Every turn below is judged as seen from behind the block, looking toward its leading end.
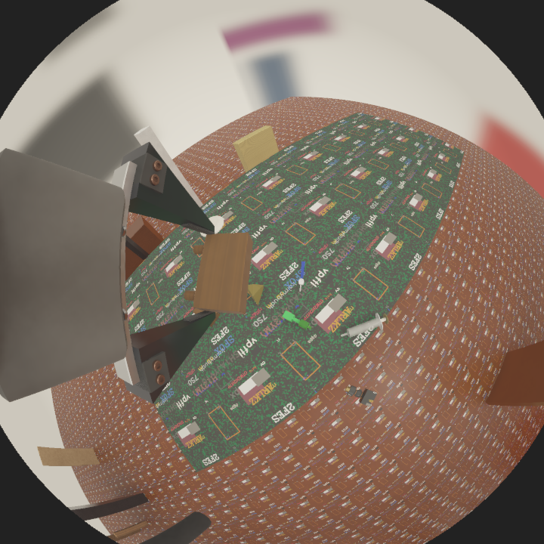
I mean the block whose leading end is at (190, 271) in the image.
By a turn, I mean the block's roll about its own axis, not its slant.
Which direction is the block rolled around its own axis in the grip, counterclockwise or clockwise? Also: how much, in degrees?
19° clockwise

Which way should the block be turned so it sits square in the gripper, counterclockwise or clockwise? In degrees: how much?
19° counterclockwise
